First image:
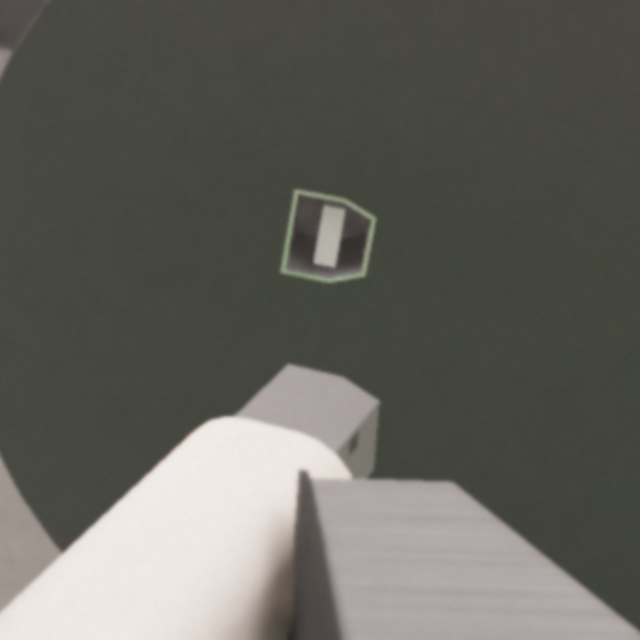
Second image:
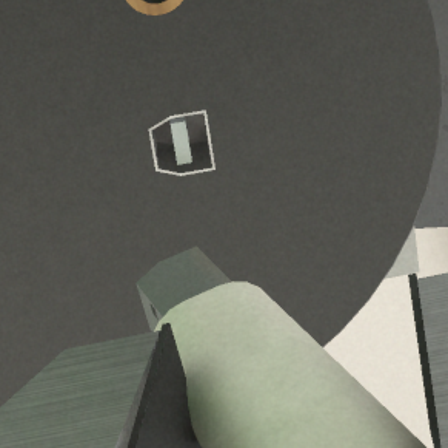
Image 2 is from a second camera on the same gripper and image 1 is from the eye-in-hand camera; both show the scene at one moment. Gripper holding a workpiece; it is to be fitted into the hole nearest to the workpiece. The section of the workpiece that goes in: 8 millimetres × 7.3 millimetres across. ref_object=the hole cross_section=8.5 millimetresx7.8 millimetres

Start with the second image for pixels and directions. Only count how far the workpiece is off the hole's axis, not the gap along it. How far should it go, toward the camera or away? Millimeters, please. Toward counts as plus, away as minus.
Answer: +1.4 mm
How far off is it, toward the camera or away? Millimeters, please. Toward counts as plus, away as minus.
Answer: -1.4 mm
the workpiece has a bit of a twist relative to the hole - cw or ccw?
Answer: ccw
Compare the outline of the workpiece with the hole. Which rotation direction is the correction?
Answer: Clockwise
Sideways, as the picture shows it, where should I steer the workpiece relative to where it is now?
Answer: Further right
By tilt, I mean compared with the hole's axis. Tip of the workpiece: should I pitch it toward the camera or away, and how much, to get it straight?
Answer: Toward, 2°
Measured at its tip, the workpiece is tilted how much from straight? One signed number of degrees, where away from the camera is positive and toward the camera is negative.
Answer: +2°
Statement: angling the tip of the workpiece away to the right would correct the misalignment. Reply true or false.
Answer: true
